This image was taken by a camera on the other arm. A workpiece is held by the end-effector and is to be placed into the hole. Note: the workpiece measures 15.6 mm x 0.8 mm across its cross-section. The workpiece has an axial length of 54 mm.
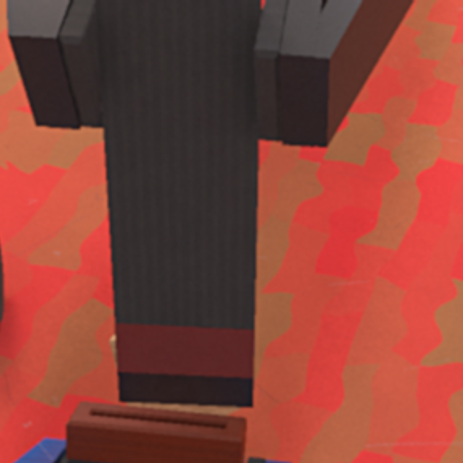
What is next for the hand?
Swing the workpiece's back end 3 degrees to the right and 3 degrees away from the viewer, pivoting on its tip. Twist it 3 degrees clockwise, as seen from its back end. Shift the workpiece 0.0032 m to the left and 0.0018 m away from the viewer. Then guide it straight in.
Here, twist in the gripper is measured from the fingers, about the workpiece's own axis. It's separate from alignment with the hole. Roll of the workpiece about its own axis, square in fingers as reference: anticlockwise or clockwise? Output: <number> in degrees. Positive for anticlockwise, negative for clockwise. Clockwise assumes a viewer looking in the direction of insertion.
5
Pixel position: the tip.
(186, 403)
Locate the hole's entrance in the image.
(158, 418)
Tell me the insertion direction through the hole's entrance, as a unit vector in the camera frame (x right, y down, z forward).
[-0.10, 0.90, 0.43]
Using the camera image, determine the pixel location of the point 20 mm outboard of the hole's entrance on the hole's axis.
(161, 257)
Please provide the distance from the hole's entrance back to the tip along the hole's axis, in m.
0.0030
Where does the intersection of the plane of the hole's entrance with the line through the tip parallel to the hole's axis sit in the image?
(185, 426)
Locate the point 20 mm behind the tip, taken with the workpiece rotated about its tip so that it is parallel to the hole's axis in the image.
(192, 237)
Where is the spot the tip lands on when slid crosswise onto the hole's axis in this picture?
(159, 396)
